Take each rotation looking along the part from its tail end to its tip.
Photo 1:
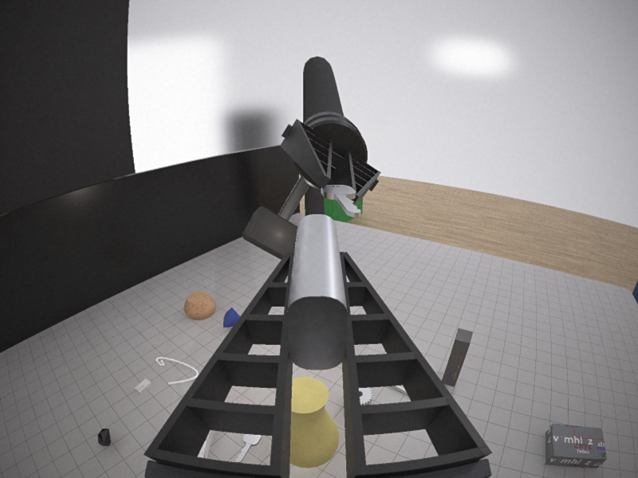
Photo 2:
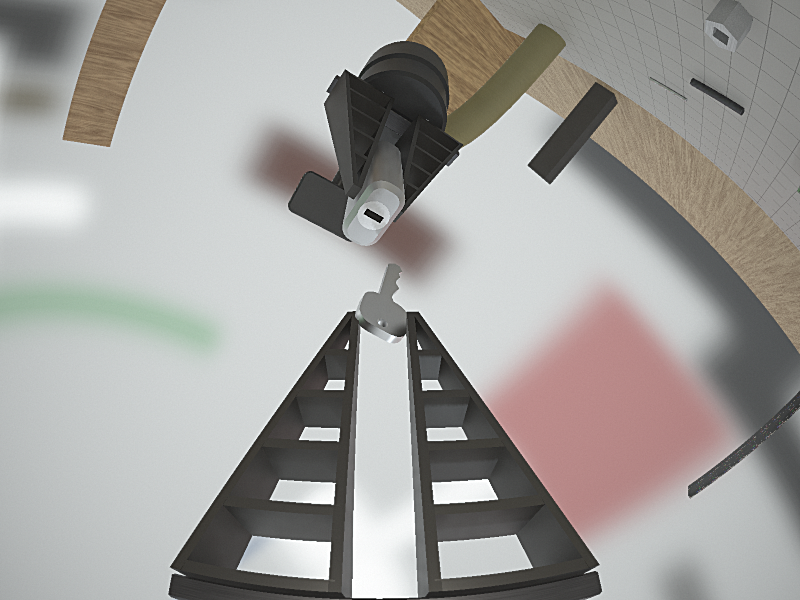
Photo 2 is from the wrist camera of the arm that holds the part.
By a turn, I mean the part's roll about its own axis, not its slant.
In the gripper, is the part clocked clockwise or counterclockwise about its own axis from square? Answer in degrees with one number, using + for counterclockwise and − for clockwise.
-29

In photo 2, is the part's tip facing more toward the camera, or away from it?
away

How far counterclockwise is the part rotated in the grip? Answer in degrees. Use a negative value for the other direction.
-29
